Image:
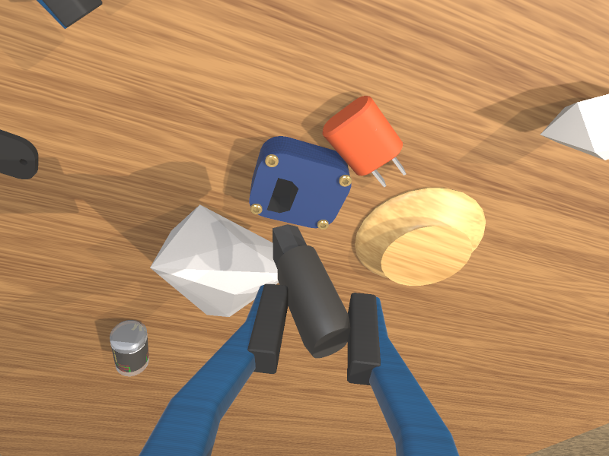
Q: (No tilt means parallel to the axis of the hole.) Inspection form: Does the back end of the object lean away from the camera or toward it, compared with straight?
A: The back end leans 6° away from the camera.
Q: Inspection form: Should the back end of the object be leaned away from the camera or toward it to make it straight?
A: The back end should be leaned 6° toward the camera.
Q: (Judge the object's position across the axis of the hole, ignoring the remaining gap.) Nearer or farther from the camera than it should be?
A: nearer
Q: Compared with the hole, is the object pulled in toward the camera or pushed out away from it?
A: Pulled in
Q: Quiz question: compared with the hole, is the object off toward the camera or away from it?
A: Toward it
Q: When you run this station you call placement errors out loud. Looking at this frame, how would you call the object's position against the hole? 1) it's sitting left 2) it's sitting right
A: 2
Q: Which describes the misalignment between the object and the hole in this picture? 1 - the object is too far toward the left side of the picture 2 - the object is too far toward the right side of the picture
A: 2
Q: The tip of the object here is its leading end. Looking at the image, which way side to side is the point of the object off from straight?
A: Left
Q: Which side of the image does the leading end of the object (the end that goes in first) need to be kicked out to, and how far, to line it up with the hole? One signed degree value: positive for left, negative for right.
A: -20°
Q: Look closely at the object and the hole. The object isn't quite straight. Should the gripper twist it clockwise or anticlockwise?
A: clockwise
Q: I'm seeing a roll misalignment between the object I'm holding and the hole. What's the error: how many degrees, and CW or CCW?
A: 17° CCW
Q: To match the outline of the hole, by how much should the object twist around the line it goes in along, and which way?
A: Clockwise, 17°.
